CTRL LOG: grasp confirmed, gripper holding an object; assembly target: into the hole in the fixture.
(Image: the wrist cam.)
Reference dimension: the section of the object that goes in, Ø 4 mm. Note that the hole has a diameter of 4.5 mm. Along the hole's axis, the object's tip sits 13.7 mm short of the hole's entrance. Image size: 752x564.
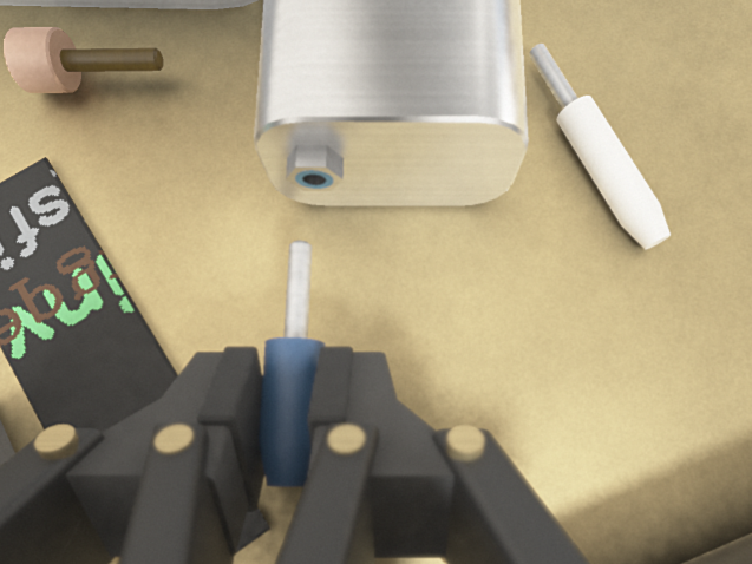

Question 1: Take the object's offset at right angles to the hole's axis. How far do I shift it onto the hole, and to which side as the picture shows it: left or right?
2 mm to the right
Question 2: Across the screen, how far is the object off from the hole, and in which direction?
2 mm to the left
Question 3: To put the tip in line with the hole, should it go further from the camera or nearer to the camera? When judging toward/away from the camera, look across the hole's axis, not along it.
further
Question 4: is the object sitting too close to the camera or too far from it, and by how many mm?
too close to the camera, 2 mm
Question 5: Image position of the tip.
(300, 243)
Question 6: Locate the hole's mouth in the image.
(314, 179)
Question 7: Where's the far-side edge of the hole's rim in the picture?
(314, 185)
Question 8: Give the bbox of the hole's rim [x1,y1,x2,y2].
[302, 173, 326, 185]
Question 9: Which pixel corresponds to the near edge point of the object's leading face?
(300, 240)
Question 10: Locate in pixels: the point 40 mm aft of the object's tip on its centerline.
(288, 479)
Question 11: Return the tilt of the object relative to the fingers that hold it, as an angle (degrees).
40°
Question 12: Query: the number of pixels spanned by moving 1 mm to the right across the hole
5.4
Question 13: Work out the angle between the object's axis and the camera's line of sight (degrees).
69°
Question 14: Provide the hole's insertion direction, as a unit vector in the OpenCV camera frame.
[0.00, -0.97, 0.24]
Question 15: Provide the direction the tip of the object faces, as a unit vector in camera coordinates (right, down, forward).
[0.01, -0.97, 0.24]
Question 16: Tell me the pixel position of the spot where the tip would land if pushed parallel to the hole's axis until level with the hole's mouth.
(304, 172)
